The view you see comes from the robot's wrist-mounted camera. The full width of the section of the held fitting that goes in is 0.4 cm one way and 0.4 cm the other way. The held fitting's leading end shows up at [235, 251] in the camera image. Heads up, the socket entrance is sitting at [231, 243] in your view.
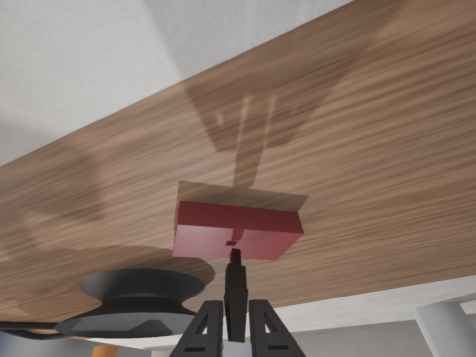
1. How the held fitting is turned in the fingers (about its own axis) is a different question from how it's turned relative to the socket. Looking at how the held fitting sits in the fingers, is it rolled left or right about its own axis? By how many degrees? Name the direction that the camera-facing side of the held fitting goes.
Can't tell exactly from this view: somewhere between 7 degrees right and 57 degrees right. A closer look or another angle would help.
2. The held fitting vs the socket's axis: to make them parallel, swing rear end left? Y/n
No
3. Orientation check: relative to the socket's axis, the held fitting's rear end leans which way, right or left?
Left
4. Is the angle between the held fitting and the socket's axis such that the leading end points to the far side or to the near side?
Far side
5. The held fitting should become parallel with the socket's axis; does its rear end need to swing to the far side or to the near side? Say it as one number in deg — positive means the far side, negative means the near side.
17
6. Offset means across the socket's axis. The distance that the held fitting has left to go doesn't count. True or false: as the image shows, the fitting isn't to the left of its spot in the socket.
True
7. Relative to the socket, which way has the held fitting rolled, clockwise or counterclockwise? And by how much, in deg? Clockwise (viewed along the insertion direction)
Can't tell exactly from this view: probably between 17 degrees clockwise and 33 degrees counterclockwise. A closer look or another angle would help.
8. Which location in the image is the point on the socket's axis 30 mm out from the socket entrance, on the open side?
[236, 324]
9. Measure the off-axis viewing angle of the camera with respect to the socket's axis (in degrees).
65 degrees
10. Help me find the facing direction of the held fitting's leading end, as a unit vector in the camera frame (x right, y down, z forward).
[-0.02, -0.54, 0.84]
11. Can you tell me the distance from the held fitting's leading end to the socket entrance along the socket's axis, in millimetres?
3.5 mm
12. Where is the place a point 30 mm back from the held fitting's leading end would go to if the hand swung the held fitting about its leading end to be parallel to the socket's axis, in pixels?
[241, 336]
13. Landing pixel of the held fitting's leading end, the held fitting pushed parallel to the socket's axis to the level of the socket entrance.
[234, 243]
